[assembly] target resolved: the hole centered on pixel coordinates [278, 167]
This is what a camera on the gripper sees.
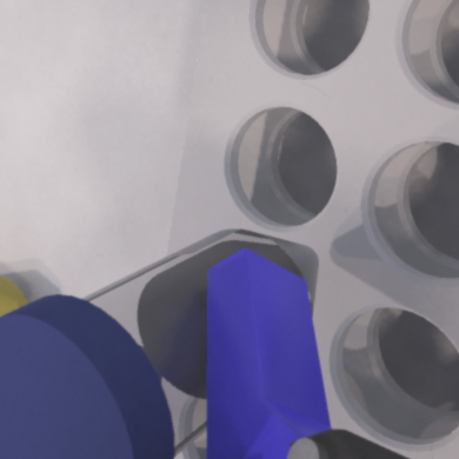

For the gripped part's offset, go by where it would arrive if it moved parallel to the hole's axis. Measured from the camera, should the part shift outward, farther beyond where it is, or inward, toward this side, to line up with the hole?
Outward
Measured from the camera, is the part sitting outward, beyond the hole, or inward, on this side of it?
Inward
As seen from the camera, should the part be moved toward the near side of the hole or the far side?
far
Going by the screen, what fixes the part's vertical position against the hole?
Bring it higher
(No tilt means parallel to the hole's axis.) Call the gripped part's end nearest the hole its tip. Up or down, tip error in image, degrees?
Up 8°
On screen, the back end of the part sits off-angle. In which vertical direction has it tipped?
Down
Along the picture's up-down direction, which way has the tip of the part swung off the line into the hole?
Upward
